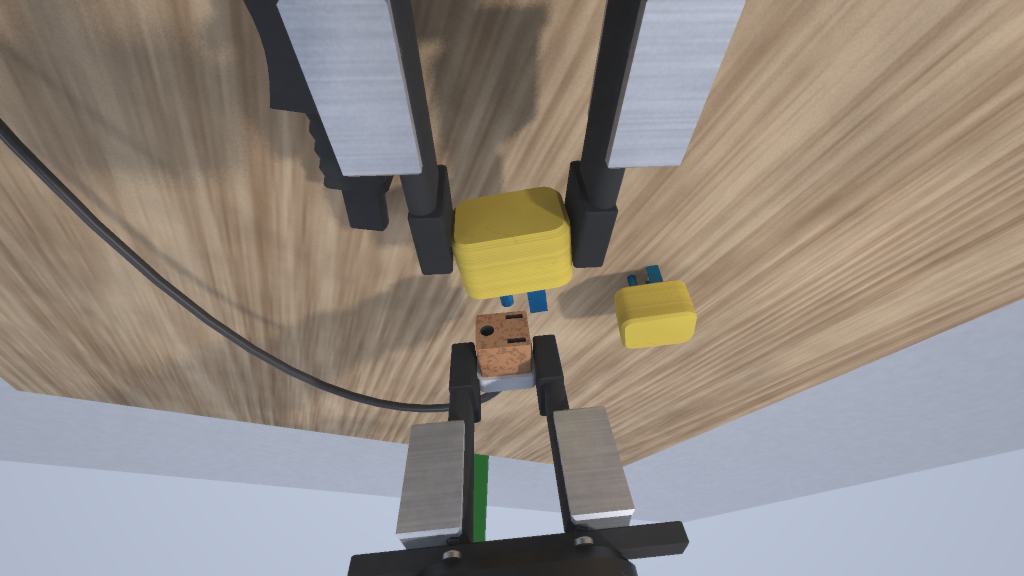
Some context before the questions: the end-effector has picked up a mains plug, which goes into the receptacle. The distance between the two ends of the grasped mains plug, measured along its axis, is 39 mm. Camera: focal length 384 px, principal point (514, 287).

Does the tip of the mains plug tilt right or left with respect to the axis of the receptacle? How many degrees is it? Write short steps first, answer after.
Tip at (523, 300)
30 mm back along its center line: (511, 236)
If it were straight, that would be at (519, 232)
The difference has a component of 8.6 px left
At about 3.12 px/mm, that's 8.6 / 3.12 = 2.8 mm
Its rear end leans asin(2.8 / 30) = 5° that way, so its tip points right
So: Right, 5°
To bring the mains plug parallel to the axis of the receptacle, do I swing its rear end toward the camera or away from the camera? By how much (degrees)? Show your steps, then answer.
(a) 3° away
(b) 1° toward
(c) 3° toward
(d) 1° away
If it were straight, the mains plug would be seen about 47° from end-on
It's seen about 44° from end-on
Its rear end leans 47 - 44 = 3° toward the camera, so its tip points away from the camera
So: a
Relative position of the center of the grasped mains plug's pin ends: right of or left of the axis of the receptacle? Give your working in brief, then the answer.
Tip at (523, 300), receptacle at (502, 329)
Gap along the axis ≈ 12.5 mm
Pushed straight in, it lands at (524, 324)
Its miss has a component of 22.7 px right
Scale that way ≈ 2.55 px/mm
Offset = 22.7 / 2.55 = 8.9 mm
So: Right
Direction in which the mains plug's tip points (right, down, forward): [0.14, 0.70, 0.70]
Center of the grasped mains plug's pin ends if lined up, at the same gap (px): (499, 306)
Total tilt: 6°
